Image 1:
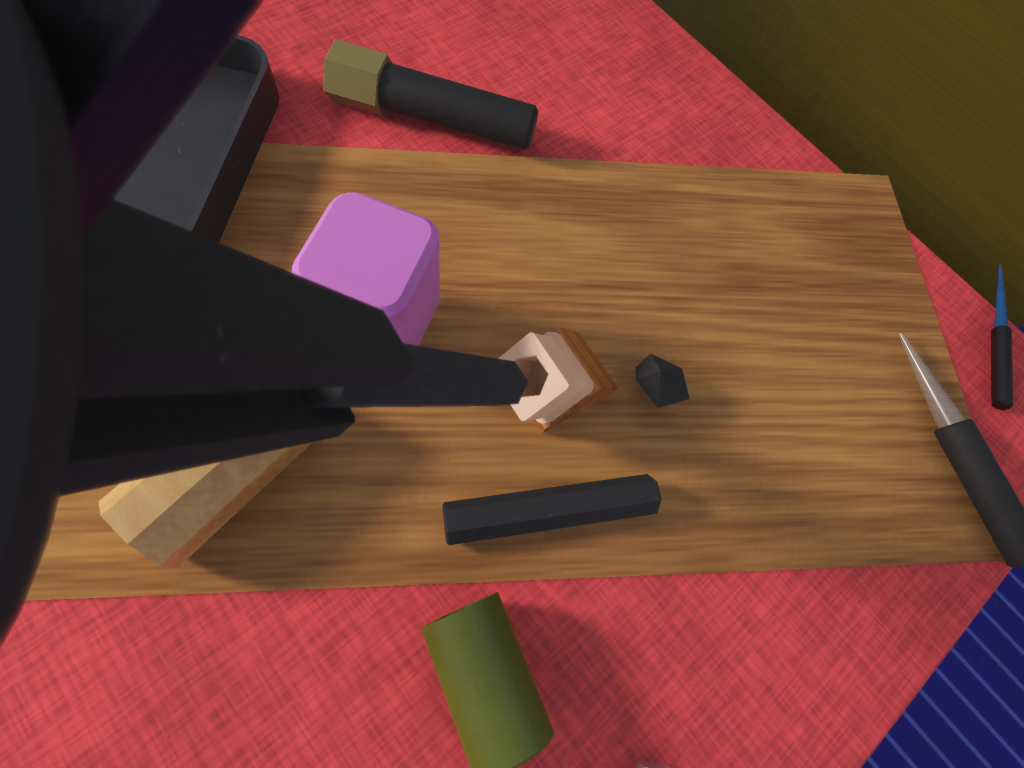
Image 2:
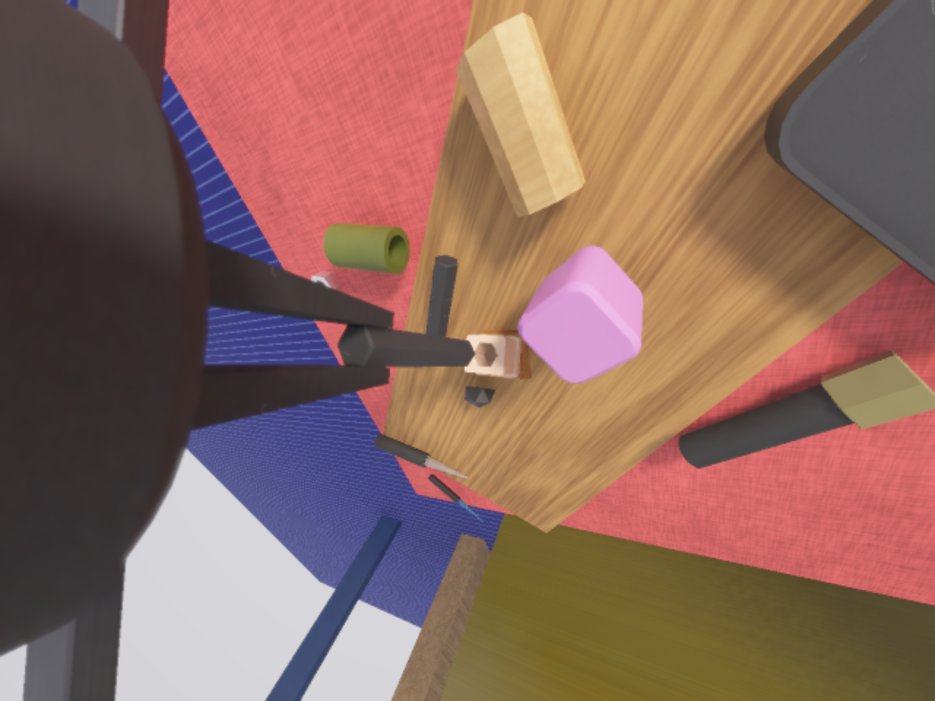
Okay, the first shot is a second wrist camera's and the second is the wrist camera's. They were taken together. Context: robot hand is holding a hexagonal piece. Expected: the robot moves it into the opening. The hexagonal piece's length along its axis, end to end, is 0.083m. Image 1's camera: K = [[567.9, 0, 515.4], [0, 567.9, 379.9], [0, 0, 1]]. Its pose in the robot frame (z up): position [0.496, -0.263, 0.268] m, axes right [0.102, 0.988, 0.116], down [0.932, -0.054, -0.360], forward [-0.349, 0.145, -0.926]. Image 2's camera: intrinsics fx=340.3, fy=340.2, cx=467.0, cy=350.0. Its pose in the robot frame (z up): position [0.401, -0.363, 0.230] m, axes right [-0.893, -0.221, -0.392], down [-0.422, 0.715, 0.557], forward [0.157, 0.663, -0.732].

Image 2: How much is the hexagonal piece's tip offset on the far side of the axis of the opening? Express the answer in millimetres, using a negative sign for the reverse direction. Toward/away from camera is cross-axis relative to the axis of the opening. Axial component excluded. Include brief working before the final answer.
Image 2: tip at (462, 353), opening at (484, 354)
Image 1: tip at (506, 383), opening at (527, 376)
Let g be the gap along the axis, d the offset away from image 2's camera, and s the offset downward in image 2
s ≈ 0.3 mm
In image 2 it looks 11.8 mm out along the axis: 0.39 g + 0.92 d = 11.8
In image 1 it looks 6.5 mm out along the axis: 0.39 g - 0.56 d - 0.73 s = 6.5
Solving: g = 22.2 mm, d = 3.4 mm
=> 3.4
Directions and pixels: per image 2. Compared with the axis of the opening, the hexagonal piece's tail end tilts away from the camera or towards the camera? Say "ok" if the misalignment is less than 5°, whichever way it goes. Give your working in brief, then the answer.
If it were straight, the hexagonal piece would be seen about 27° from end-on
It's seen about 25° from end-on
Its tail end leans 27 - 25 = 2° towards the camera, so its tip points away from the camera
=> ok
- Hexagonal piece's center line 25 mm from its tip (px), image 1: (469, 381)
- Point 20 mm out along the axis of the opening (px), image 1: (503, 375)
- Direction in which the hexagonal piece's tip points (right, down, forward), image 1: [0.41, 0.04, 0.91]
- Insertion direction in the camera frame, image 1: [0.41, 0.01, 0.91]
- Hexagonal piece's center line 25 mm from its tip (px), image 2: (440, 351)
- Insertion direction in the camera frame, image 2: [0.43, 0.05, 0.90]
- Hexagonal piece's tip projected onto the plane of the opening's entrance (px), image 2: (479, 354)
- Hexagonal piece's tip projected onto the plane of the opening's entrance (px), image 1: (532, 384)
